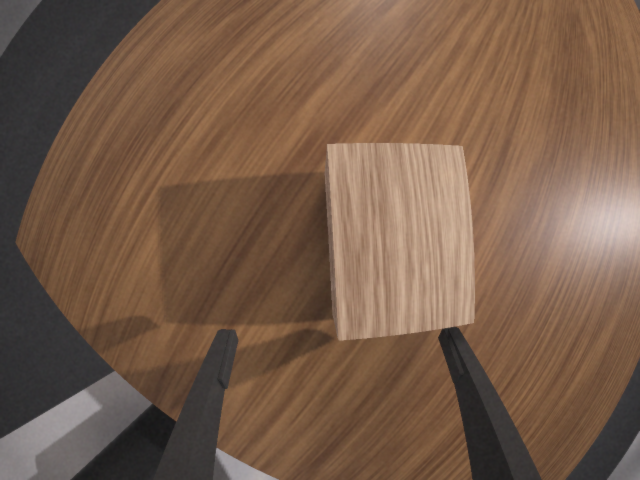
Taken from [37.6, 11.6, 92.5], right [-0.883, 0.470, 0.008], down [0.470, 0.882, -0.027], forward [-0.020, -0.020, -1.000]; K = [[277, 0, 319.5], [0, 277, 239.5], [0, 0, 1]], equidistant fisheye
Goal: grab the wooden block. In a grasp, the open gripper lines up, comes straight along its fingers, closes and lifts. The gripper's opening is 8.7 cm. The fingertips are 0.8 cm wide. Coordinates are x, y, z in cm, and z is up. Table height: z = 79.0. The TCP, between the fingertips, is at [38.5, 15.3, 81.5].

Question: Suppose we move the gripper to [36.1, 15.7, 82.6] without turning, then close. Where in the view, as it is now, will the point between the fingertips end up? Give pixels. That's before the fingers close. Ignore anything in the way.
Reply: [403, 324]

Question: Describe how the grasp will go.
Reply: It's held firmly, and lifts cleanly.
